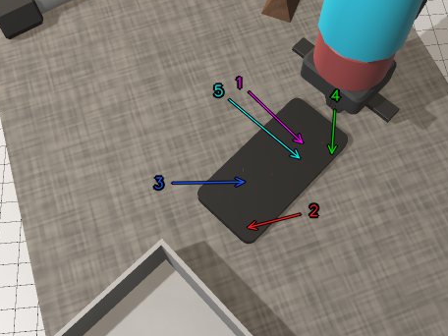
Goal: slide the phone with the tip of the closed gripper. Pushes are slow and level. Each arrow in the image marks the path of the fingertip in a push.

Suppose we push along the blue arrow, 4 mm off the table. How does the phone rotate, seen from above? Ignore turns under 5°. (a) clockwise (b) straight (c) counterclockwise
c

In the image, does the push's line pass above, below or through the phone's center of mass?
Below it

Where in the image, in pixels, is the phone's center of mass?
[274, 167]

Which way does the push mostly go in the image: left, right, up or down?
right

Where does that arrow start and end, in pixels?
From [172, 183] to [243, 181]
